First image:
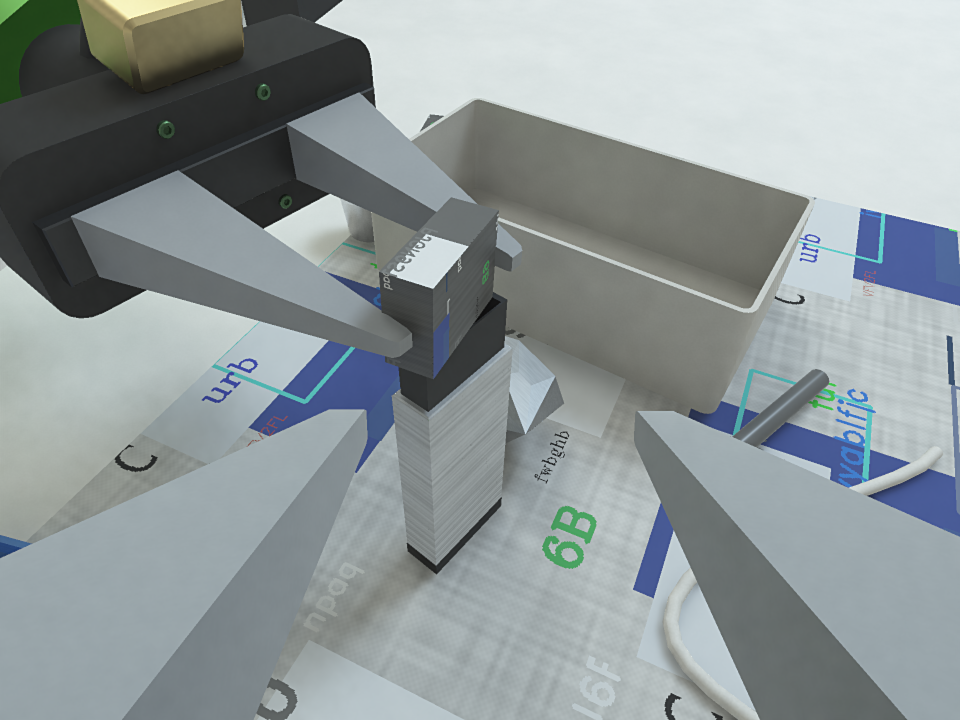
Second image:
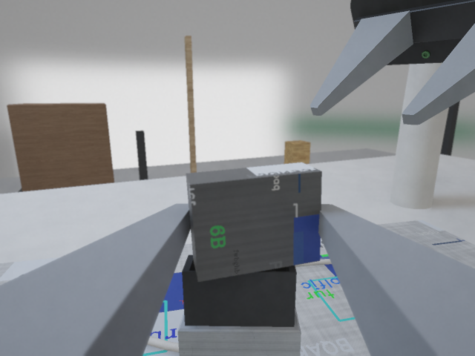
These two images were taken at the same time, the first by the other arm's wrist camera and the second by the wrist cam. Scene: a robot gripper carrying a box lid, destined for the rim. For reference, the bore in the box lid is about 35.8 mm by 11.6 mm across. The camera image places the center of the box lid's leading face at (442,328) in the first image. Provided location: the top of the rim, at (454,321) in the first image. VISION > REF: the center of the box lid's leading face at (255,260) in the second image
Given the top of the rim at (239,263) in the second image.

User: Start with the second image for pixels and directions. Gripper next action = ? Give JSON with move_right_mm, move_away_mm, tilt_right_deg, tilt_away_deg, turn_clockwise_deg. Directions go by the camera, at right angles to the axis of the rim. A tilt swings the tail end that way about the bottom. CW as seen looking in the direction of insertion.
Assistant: {"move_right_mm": -5.0, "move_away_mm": 0.0, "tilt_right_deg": 2, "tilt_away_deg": 0, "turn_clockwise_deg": 15}

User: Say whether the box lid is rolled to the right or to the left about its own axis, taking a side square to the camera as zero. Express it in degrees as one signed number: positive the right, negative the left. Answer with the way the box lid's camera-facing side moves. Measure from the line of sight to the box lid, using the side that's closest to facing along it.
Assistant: 15.3

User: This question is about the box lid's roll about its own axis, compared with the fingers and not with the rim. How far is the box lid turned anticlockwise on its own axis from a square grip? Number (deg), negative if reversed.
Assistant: 15.4
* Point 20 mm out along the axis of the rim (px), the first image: (453,264)
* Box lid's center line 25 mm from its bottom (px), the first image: (442,252)
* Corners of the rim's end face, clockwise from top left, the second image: (188,254), (292,255), (296,272), (181,271)
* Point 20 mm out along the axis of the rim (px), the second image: (239,204)
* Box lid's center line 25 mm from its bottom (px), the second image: (252,185)
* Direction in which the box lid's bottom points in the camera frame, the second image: [0.04, 0.97, 0.25]
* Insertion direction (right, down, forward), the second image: [0.00, 0.97, 0.25]
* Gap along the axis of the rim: 0.9 mm
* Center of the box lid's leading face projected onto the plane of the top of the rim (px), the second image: (255,263)
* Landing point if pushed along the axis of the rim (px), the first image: (442,330)

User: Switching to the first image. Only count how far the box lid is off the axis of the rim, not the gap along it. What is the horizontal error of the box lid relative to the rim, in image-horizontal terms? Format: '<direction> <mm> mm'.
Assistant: left 3.4 mm
